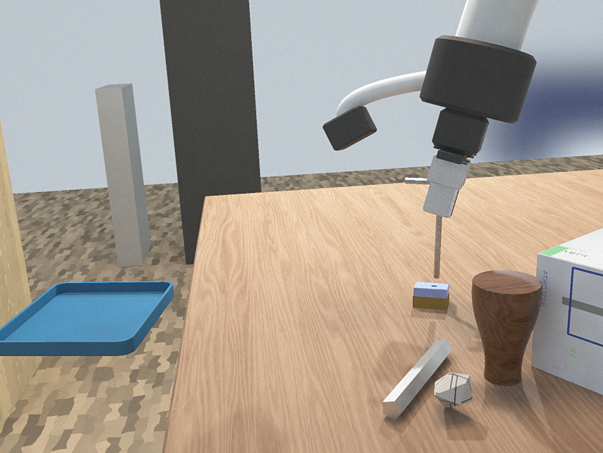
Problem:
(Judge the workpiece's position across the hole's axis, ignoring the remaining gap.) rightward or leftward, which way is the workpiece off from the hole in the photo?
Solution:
rightward
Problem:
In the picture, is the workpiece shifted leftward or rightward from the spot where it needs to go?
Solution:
It's shifted rightward.
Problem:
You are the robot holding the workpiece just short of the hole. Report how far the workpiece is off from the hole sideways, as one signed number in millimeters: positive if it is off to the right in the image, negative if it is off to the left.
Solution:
+1.6 mm
